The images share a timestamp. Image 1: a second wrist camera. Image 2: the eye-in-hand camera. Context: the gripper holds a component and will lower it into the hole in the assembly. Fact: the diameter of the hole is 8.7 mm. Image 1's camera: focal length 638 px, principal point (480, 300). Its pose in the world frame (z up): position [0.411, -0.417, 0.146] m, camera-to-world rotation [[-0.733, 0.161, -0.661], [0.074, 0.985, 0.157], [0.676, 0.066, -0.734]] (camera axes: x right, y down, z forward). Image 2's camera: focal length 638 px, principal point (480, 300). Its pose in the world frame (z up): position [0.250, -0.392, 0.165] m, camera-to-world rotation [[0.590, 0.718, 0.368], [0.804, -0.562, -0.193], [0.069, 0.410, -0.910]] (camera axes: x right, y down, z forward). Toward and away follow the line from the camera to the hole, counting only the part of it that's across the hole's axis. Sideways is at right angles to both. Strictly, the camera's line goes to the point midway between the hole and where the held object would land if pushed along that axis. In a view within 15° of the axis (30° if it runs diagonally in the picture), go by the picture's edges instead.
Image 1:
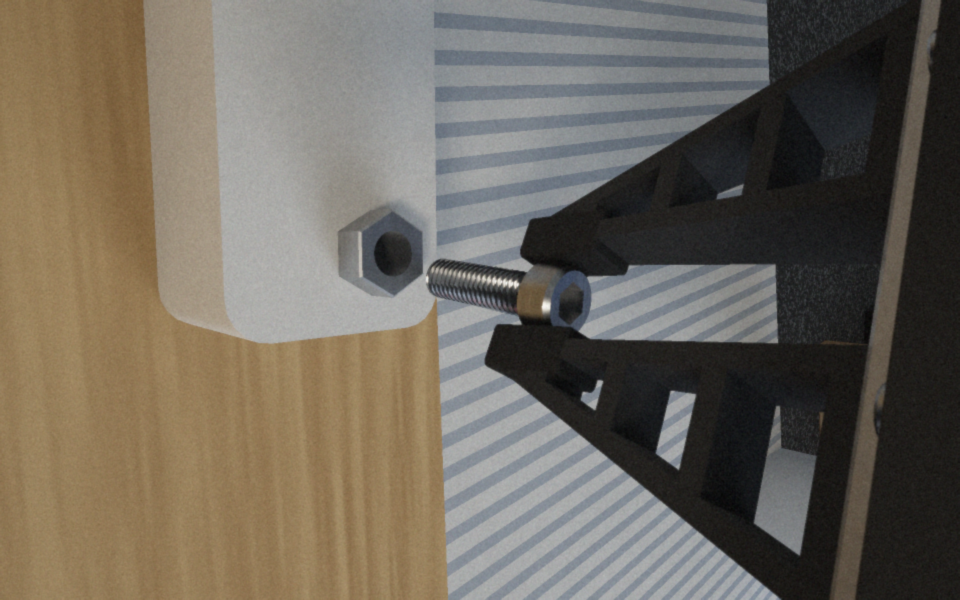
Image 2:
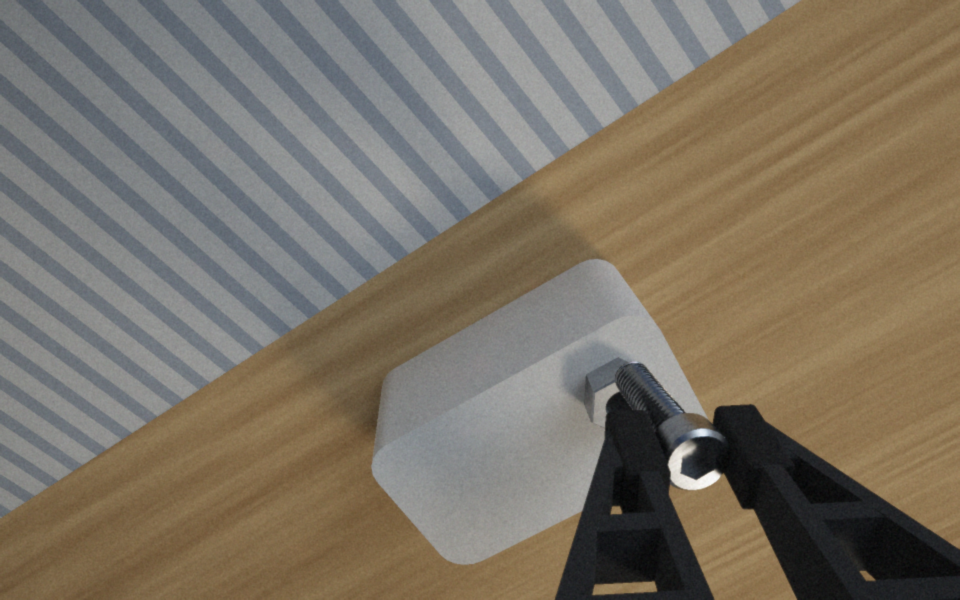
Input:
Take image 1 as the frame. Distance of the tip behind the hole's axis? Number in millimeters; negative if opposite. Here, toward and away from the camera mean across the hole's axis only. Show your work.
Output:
Image 1: tip at (440, 277), hole at (393, 253)
Image 2: tip at (631, 376), hole at (624, 406)
Let g be the gap along the axis, d the offset away from image 1's camera, and s the offset downward in image 1
s ≈ 4.2 mm
In image 1 it looks 9.2 mm out along the axis: 0.57 g + 0.82 d - 0.02 s = 9.2
In image 2 it looks -5.1 mm out along the axis: 0.61 g - 0.79 d = -5.1
Solving: g = 3.3 mm, d = 9.0 mm
So: 9.0

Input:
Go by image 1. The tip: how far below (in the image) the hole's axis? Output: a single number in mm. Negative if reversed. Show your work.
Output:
Tip at (440, 277), hole at (393, 253)
Gap along the axis ≈ 3.4 mm
Pushed straight in, it lands at (429, 277)
Its miss has a component of 21.6 px toward the bottom of the picture
Scale that way ≈ 5.1 px/mm
Offset = 21.6 / 5.1 = 4.2 mm
So: 4.2

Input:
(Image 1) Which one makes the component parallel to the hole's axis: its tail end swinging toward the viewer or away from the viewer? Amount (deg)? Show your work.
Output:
If it were straight, the component would be seen about 39° from end-on
It's seen about 41° from end-on
Its tail end leans 41 - 39 = 2° away from the viewer, so its tip points toward the viewer
So: Toward, 2°

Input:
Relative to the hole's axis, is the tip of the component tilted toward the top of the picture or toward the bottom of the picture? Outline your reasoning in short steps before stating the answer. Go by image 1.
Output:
Tip at (440, 277)
30 mm back along its center line: (558, 301)
If it were straight, that would be at (556, 285)
The difference has a component of 16.1 px toward the bottom of the picture
At about 6.12 px/mm, that's 16.1 / 6.12 = 2.6 mm
Its tail end leans asin(2.6 / 30) = 5° that way, so its tip points toward the top of the picture
So: Up
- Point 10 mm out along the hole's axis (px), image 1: (425, 254)
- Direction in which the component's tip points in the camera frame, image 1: [-0.69, -0.15, 0.70]
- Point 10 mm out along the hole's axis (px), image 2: (637, 432)
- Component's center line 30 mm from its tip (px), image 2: (691, 454)
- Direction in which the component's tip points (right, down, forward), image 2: [-0.13, -0.34, 0.93]
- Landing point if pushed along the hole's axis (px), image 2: (627, 368)
